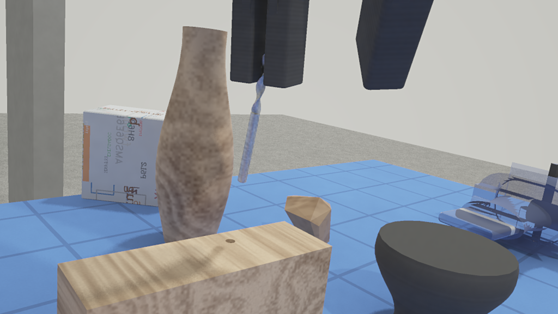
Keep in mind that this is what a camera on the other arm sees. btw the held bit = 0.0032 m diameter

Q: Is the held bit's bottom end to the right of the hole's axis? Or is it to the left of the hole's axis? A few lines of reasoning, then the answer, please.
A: Lower end at (241, 181), hole at (230, 241)
Gap along the axis ≈ 21.5 mm
Pushed straight in, it lands at (236, 239)
Its miss has a component of 5.5 px right
Scale that way ≈ 2.82 px/mm
Offset = 5.5 / 2.82 = 2.0 mm
Final answer: right
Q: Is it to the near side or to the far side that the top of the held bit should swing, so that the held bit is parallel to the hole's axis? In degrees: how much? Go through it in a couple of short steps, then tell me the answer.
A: If it were straight, the held bit would be seen about 74° from end-on
It's seen about 67° from end-on
Its top leans 74 - 67 = 7° to the near side, so its lower end points to the far side
Final answer: far side, 7°
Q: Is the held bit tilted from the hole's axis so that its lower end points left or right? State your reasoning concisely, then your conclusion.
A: Lower end at (241, 181)
30 mm back along its center line: (258, 98)
If it were straight, that would be at (250, 95)
The difference has a component of 8.2 px right
At about 3.04 px/mm, that's 8.2 / 3.04 = 2.7 mm
Its top leans asin(2.7 / 30) = 5° that way, so its lower end points left
Final answer: left
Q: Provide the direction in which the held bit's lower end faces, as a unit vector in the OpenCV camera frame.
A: [-0.21, 0.92, 0.33]
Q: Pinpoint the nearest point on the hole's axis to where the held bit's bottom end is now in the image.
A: (235, 182)
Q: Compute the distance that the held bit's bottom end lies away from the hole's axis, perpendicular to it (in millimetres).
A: 2.8 mm
